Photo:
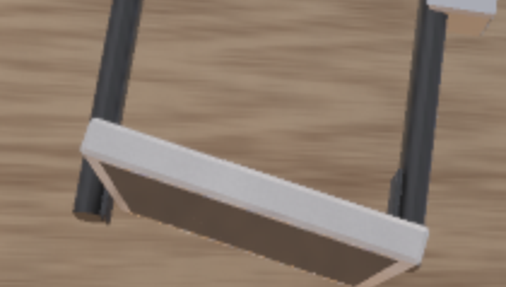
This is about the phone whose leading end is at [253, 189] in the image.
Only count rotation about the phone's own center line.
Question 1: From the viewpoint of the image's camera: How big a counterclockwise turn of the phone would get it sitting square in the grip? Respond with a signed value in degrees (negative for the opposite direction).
9
